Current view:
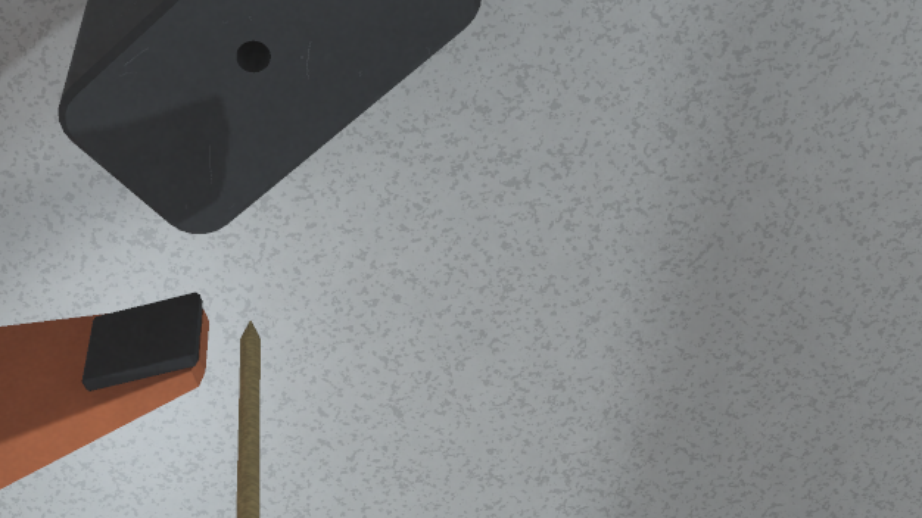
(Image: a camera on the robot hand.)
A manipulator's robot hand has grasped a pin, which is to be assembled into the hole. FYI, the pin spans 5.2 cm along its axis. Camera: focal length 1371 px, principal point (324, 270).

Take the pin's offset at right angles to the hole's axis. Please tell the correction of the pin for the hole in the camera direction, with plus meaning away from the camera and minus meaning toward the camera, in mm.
+1.3 mm
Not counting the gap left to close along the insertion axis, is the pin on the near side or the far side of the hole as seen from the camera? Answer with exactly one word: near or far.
near
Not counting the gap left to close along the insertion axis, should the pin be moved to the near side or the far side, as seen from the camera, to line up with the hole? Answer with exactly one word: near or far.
far
